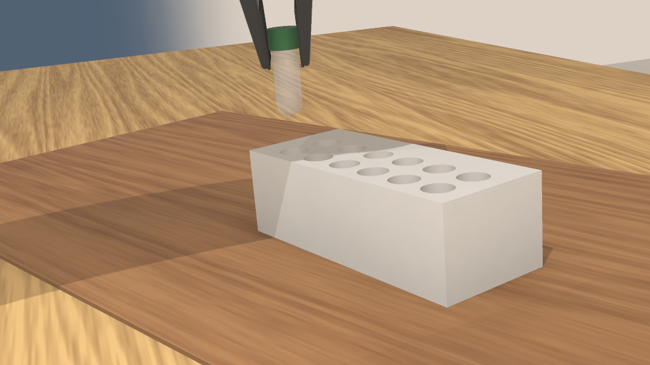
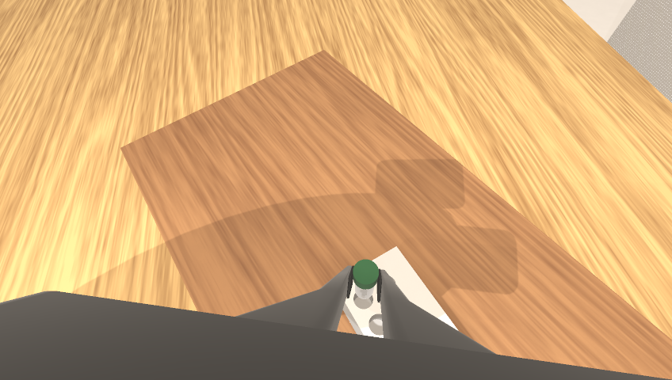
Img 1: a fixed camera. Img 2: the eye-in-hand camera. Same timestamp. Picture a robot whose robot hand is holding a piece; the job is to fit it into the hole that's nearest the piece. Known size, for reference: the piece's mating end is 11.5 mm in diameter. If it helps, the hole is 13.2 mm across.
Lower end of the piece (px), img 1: [290, 114]
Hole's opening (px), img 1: [294, 151]
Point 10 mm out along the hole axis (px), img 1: [292, 129]
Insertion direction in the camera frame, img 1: [0.08, 0.96, 0.28]
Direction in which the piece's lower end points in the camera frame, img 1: [0.08, 0.96, 0.28]
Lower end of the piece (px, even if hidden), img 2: [363, 291]
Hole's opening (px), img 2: [363, 298]
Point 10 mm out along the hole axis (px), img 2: [363, 294]
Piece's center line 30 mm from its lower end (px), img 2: [365, 276]
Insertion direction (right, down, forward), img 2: [0.04, 0.54, 0.84]
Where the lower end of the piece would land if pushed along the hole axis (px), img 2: [363, 298]
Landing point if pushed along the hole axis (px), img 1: [294, 151]
